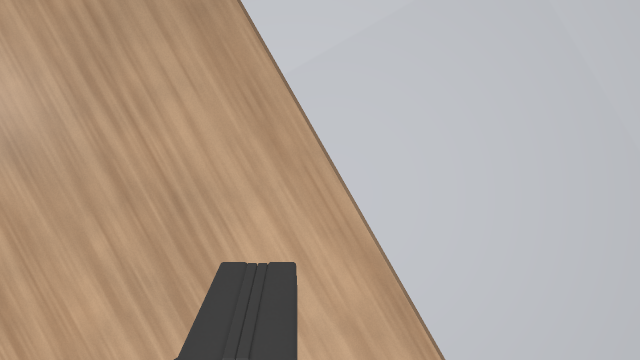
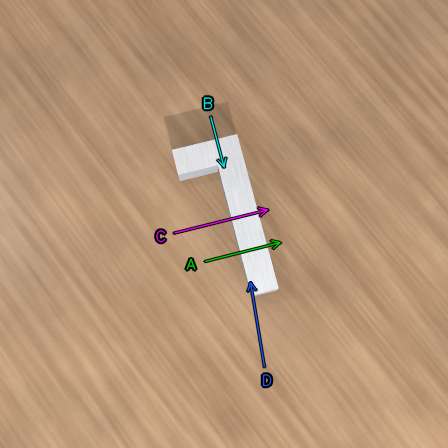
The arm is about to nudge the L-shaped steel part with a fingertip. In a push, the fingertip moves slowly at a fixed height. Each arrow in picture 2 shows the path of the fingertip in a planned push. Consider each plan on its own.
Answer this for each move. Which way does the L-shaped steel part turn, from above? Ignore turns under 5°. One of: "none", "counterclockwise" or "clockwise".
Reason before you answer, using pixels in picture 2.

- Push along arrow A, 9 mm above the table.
Center of mass: (233, 203)
Path: (205, 261) to (280, 242)
Looking along the push, its line passes 32 mm right of the center of mass.
Pushing on the right turns it counterclockwise.
Answer: counterclockwise

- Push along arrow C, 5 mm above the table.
Center of mass: (233, 203)
Path: (174, 233) to (267, 210)
Looking along the push, its line passes 9 mm right of the center of mass.
Pushing on the right turns it counterclockwise.
Answer: counterclockwise
